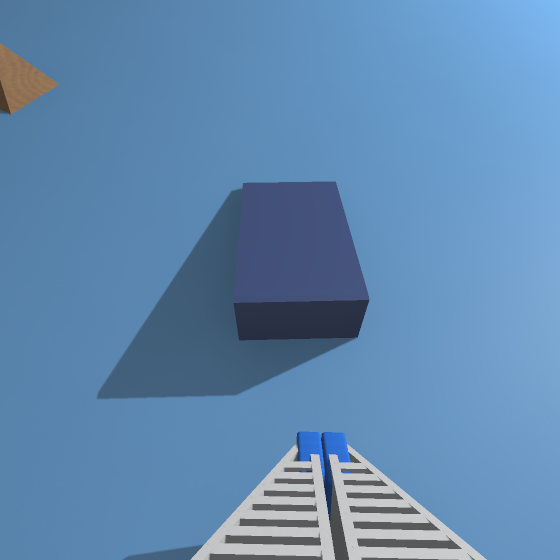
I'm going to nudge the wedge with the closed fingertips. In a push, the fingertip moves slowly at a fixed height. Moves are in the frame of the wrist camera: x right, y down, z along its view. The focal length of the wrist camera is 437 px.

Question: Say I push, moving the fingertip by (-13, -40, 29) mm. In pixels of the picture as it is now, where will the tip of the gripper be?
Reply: (270, 295)

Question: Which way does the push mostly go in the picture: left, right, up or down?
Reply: up

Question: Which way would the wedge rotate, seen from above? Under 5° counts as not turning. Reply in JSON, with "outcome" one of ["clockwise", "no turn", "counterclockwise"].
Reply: {"outcome": "clockwise"}

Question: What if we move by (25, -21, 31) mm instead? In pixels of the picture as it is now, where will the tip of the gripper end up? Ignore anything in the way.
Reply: (389, 353)

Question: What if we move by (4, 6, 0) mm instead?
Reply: (337, 484)

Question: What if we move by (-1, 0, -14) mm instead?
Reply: (320, 485)
